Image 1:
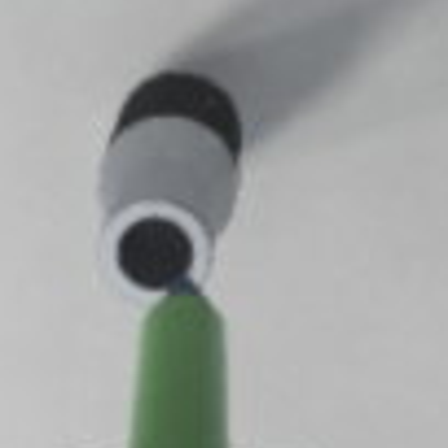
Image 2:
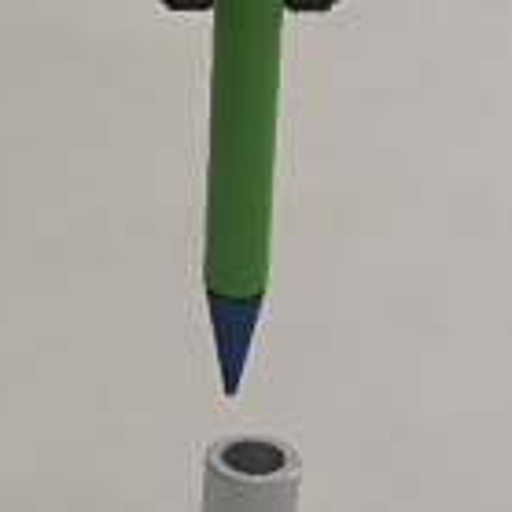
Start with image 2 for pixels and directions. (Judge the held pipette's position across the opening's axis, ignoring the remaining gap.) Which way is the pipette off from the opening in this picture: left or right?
left

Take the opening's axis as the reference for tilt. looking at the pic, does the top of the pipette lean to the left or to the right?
left

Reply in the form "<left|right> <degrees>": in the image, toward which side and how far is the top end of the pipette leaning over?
left 2

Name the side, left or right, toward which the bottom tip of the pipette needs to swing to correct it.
left
